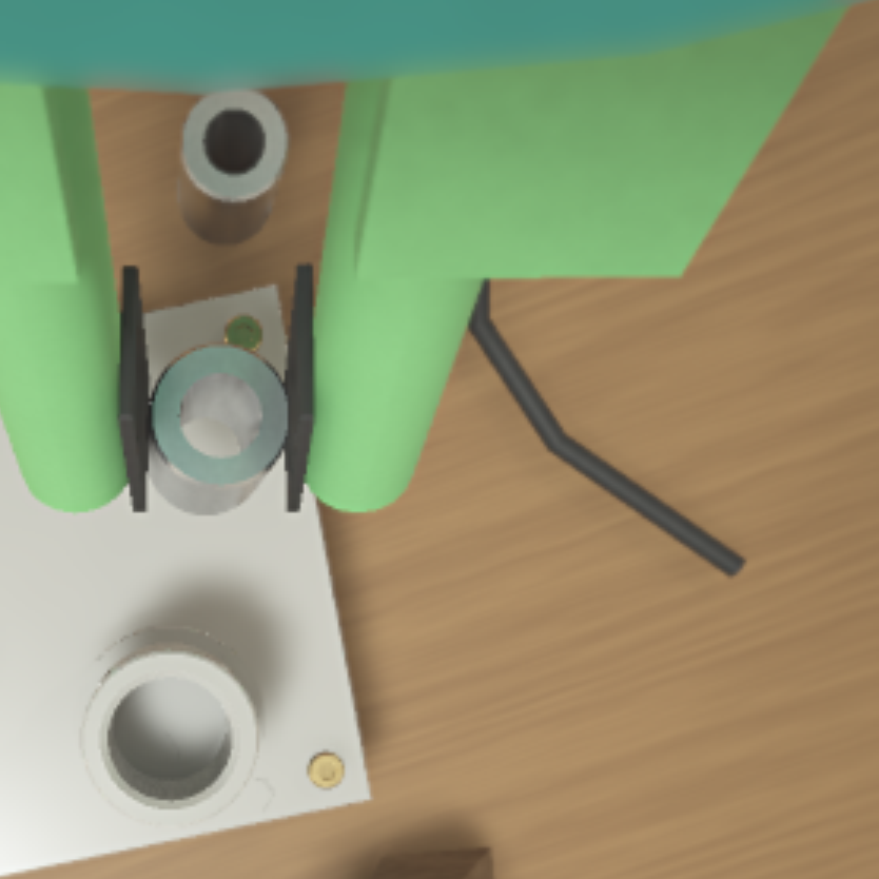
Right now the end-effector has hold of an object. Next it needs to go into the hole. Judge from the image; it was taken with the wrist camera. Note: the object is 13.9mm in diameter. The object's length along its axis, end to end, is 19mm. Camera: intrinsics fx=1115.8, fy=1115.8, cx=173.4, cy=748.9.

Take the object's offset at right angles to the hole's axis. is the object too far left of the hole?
no

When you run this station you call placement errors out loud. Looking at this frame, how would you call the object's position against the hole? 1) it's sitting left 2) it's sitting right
2

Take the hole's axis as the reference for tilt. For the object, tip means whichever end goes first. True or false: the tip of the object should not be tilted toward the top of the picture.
False

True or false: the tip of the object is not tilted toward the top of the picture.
True

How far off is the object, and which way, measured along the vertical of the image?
33 mm toward the top

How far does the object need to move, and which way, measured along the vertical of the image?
33 mm toward the bottom

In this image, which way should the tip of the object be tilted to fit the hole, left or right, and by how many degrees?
Right, 2 degrees

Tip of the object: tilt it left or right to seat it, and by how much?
Right by 2°
